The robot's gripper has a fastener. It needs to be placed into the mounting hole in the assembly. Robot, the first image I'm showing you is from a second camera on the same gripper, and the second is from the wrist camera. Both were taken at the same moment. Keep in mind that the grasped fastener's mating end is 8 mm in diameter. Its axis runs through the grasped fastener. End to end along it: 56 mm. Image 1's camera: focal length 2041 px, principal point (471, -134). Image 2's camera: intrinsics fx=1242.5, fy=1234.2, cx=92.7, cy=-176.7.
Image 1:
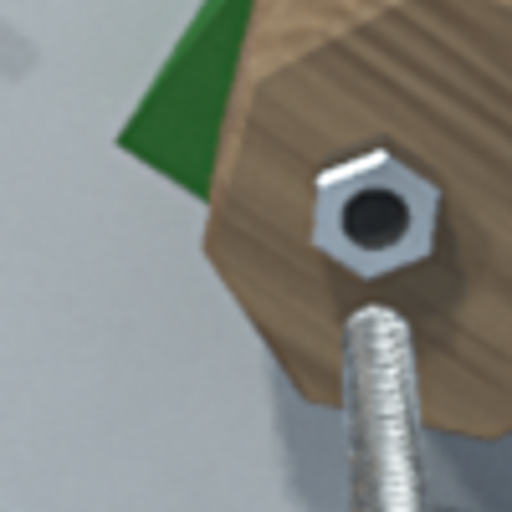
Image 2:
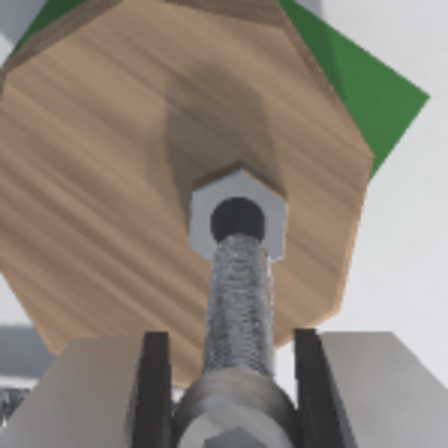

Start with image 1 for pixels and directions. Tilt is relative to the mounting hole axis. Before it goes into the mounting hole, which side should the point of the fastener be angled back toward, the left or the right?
It should be angled back toward the right.

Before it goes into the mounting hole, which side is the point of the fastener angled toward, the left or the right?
It's angled toward the left.

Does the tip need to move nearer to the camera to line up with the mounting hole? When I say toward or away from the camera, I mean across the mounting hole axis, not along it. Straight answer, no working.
yes

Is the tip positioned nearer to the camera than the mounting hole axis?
no
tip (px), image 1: (376, 337)
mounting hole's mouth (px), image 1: (375, 218)
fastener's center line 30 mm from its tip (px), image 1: (388, 495)
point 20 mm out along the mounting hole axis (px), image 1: (375, 299)
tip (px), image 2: (241, 262)
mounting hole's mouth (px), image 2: (238, 225)
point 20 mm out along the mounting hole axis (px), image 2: (242, 267)
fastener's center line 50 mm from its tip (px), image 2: (237, 434)
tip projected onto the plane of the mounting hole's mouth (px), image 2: (236, 210)
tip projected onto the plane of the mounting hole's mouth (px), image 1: (376, 235)
